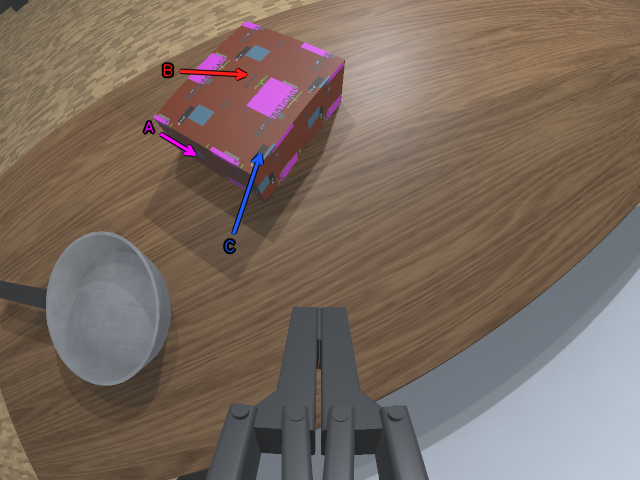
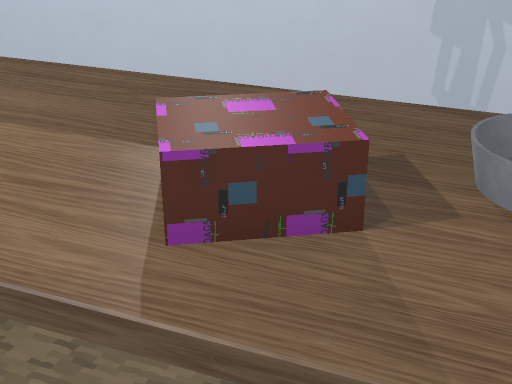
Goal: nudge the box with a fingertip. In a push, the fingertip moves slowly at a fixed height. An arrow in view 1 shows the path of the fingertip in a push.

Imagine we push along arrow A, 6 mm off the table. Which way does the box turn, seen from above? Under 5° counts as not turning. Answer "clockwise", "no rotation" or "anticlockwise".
anticlockwise
